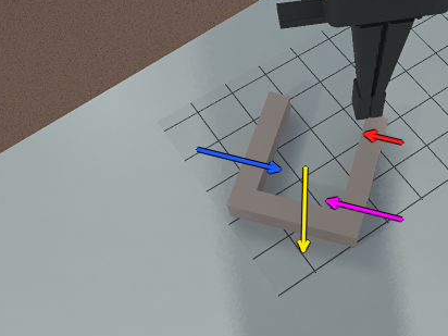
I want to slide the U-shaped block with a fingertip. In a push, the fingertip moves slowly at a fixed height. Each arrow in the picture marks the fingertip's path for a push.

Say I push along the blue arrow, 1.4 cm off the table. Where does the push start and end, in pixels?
From (198, 149) to (278, 169)

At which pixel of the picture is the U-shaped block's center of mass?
(307, 177)

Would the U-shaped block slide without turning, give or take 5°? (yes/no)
yes
